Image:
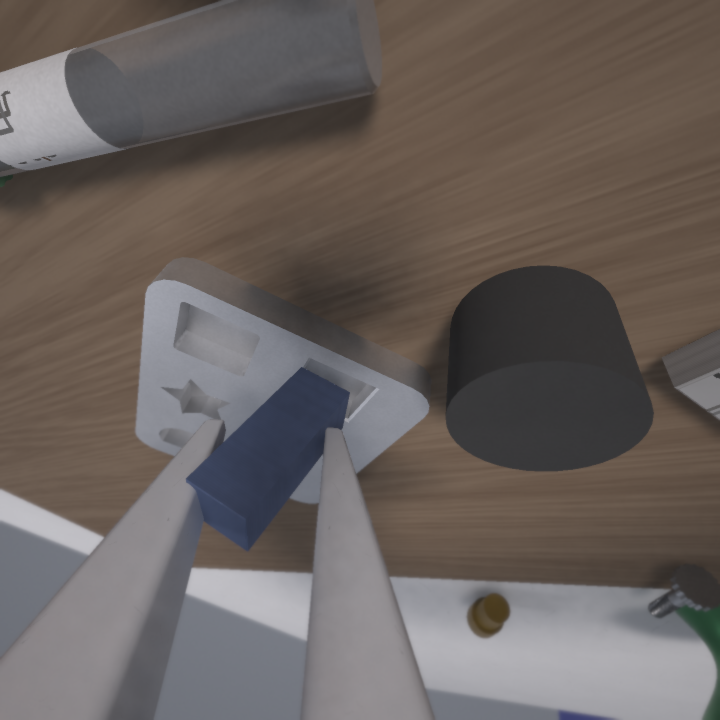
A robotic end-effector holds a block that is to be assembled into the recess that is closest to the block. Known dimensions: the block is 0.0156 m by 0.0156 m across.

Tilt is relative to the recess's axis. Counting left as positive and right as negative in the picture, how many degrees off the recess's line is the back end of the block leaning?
19.7°
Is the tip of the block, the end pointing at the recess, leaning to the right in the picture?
Yes
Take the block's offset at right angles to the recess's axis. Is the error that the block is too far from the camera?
No
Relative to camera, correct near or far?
Far
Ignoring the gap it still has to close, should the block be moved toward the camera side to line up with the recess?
No
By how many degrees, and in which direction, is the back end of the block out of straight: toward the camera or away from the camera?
4.3°, toward the camera
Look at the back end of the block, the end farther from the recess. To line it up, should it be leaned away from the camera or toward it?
Away
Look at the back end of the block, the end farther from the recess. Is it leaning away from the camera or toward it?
Toward it
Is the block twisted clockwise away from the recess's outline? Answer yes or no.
No
